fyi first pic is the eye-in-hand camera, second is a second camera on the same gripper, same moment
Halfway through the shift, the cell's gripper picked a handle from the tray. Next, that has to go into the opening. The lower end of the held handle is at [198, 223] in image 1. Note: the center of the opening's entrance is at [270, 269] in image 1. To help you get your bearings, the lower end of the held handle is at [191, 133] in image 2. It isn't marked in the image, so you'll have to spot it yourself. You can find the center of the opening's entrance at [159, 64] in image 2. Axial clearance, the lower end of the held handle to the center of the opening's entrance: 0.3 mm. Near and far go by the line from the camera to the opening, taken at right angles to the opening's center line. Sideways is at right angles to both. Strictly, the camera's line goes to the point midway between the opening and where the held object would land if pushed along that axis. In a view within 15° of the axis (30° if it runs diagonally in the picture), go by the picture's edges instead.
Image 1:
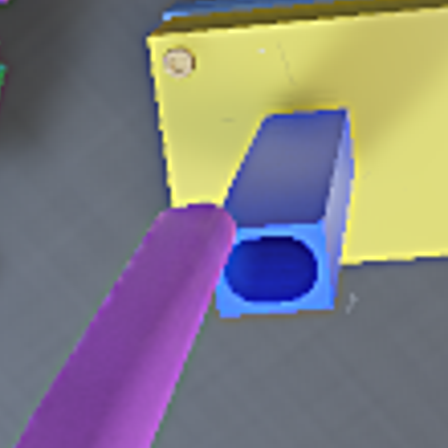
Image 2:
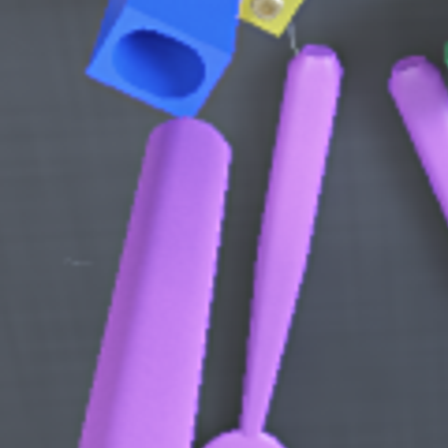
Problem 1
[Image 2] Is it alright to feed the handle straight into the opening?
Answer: No. Turn the handle 7° clockwise, as seen from its back end. Shift the handle 6.4 mm left and 10.1 mm toward the camera. Then guide it straight in.
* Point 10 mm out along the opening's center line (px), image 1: [262, 298]
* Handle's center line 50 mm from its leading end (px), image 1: [109, 394]
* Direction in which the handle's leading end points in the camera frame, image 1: [0.07, -0.25, 0.96]
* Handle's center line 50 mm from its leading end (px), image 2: [145, 391]
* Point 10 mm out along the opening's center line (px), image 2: [149, 104]
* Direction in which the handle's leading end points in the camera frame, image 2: [-0.03, -0.47, 0.88]
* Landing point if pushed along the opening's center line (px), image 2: [191, 131]
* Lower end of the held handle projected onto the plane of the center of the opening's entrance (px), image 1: [199, 222]
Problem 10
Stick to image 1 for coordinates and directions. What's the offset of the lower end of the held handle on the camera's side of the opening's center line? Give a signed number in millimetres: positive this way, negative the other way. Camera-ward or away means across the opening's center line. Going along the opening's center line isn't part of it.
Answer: +2.6
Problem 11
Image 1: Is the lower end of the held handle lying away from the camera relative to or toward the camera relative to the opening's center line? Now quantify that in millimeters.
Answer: Toward, 2.6 mm
